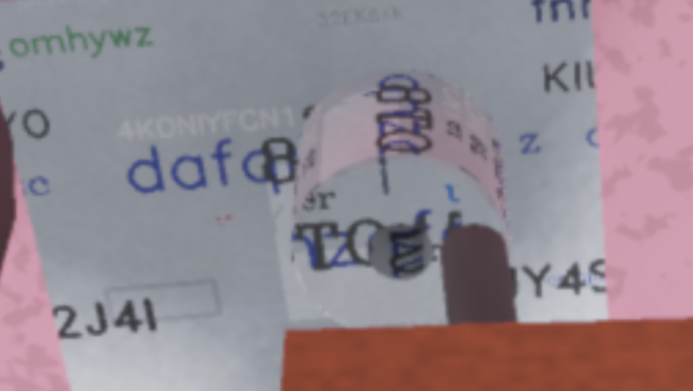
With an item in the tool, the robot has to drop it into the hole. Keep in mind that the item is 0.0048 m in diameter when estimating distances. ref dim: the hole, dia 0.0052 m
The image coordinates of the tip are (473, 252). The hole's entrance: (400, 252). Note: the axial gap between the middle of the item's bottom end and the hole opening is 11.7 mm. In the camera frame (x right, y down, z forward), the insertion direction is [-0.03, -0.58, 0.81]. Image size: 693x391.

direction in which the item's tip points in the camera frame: [-0.06, -0.60, 0.80]
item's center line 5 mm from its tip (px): (478, 292)
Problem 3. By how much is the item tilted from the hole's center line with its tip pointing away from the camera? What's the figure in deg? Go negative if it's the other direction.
-0.9
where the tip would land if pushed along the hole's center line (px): (468, 167)
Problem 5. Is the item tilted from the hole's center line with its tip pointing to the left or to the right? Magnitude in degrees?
left, 2.2°
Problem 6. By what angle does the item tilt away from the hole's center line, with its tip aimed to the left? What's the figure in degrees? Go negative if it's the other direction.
2.2
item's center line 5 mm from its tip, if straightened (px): (475, 291)
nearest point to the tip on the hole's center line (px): (401, 339)
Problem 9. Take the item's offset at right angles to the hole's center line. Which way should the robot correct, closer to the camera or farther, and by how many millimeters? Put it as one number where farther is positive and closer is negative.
+7.3 mm
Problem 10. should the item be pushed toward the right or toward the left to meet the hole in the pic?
toward the left
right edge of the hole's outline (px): (433, 250)
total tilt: 2.4°
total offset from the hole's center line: 9.0 mm
